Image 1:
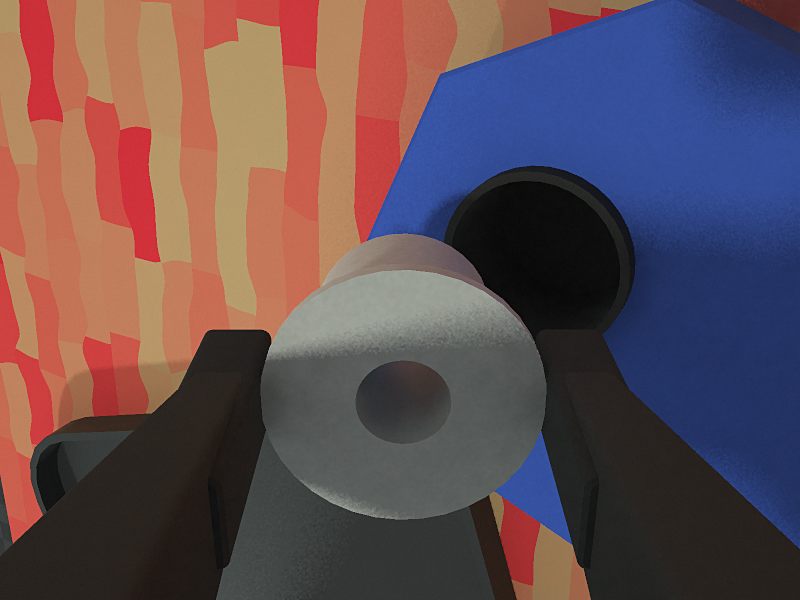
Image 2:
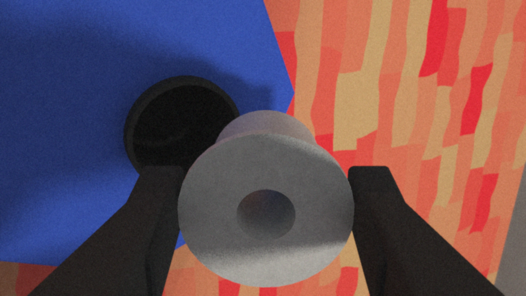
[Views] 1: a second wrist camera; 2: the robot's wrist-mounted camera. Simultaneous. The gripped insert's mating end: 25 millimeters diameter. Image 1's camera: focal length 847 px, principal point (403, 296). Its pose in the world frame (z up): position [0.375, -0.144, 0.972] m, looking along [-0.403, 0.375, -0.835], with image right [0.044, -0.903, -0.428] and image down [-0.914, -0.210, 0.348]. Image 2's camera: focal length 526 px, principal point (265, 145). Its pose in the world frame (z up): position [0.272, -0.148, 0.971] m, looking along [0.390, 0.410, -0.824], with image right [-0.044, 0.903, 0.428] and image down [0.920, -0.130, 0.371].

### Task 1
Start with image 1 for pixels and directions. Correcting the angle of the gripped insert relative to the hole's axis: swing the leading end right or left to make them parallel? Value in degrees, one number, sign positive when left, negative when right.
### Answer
-25.3
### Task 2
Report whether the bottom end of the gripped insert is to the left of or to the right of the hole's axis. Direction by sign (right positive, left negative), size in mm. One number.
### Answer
-12
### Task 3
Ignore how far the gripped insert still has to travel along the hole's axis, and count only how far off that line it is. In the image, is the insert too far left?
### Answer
Yes
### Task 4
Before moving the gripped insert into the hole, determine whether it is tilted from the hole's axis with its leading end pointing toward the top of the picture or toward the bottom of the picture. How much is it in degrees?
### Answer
Up, 0.8°
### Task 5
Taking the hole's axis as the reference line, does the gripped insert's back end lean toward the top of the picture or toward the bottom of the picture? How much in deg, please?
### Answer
Down, 0.8°
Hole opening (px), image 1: (531, 266)
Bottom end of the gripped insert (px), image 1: (403, 315)
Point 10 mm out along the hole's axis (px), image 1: (512, 287)
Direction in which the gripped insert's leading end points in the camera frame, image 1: [0.00, -0.40, 0.92]
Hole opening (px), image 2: (186, 137)
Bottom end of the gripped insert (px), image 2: (265, 160)
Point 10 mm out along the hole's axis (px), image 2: (199, 151)
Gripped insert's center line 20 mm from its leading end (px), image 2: (265, 203)
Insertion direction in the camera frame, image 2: [-0.43, -0.37, 0.82]
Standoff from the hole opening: 24 mm
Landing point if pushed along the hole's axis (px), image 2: (228, 125)
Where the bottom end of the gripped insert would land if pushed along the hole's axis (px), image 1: (464, 263)
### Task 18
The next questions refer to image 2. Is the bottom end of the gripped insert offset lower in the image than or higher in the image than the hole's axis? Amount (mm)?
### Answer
Higher, 1 mm
